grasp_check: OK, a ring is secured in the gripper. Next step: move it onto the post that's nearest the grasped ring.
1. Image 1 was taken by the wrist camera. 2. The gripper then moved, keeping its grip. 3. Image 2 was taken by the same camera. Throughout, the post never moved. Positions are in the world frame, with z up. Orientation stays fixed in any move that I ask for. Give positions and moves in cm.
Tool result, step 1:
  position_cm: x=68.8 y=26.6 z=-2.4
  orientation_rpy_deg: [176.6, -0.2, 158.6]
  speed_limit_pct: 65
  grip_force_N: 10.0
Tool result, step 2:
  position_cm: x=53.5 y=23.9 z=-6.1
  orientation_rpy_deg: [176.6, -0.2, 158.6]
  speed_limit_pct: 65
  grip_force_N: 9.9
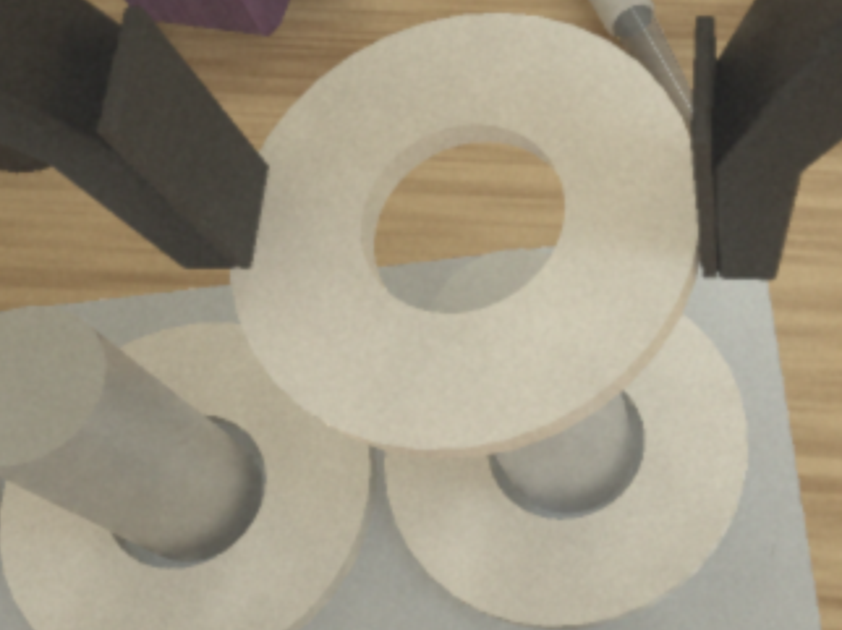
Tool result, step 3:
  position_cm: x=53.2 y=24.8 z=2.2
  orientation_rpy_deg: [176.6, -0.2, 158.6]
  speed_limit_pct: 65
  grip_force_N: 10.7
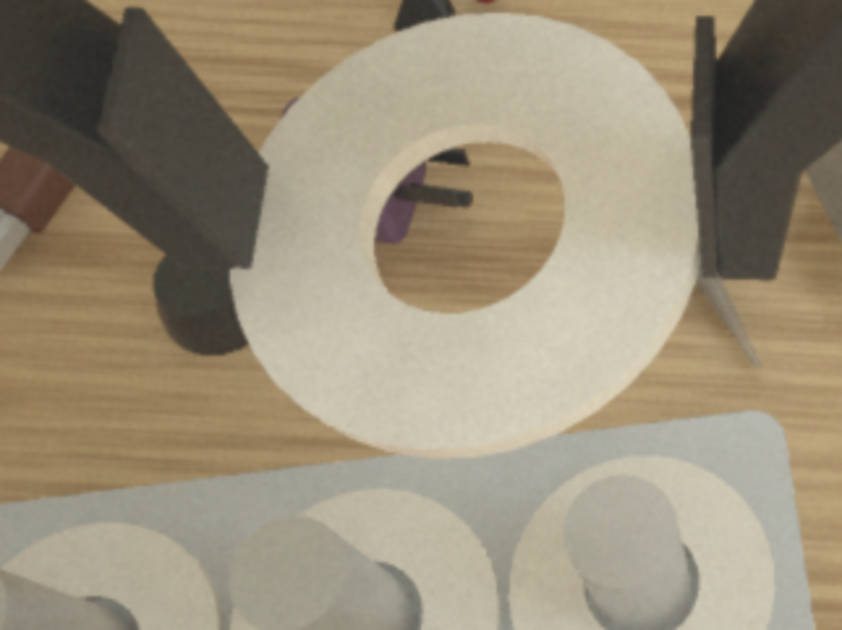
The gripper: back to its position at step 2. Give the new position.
x=53.5 y=23.9 z=-6.1

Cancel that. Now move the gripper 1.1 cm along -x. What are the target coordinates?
x=52.1 y=24.8 z=2.2
